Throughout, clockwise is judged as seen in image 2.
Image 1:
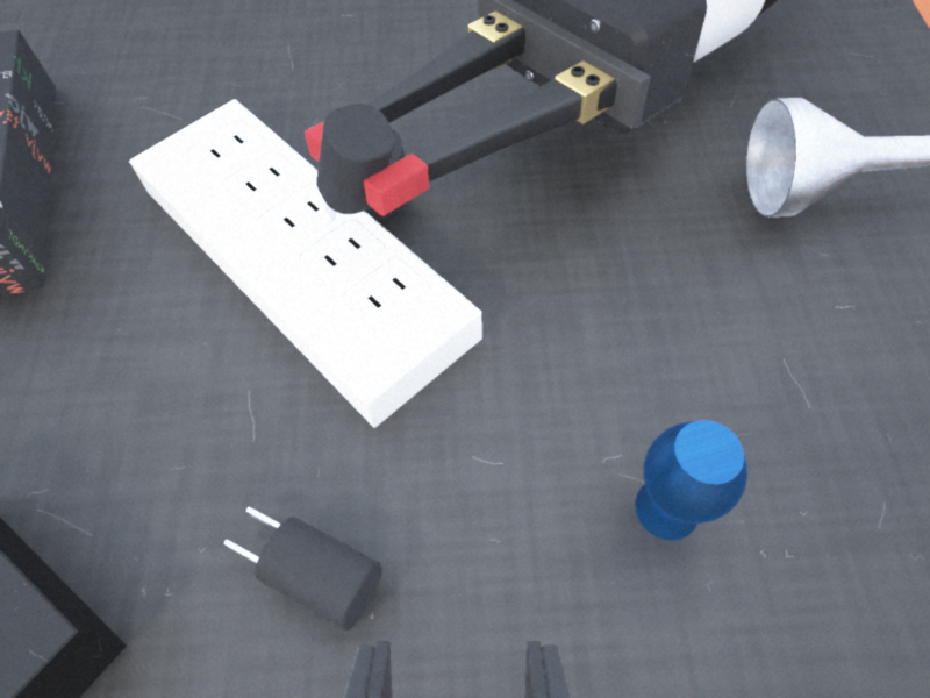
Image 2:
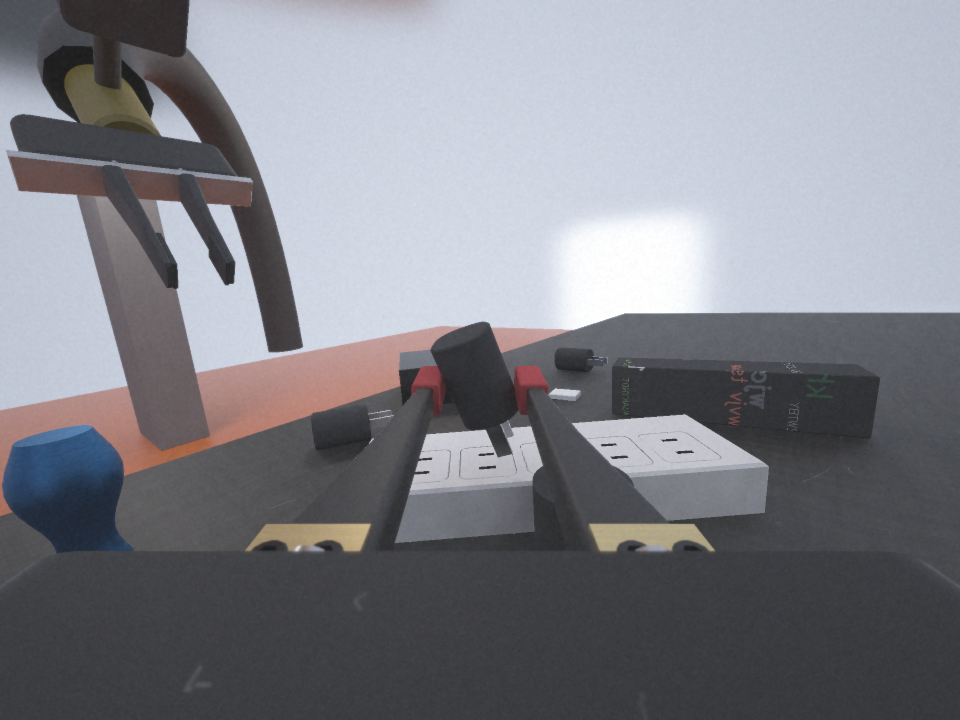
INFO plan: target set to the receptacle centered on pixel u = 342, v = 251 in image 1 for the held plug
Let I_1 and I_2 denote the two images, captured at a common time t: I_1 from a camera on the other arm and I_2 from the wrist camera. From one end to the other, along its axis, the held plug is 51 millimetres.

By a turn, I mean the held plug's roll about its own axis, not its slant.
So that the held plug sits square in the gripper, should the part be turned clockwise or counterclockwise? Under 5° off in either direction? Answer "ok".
counterclockwise
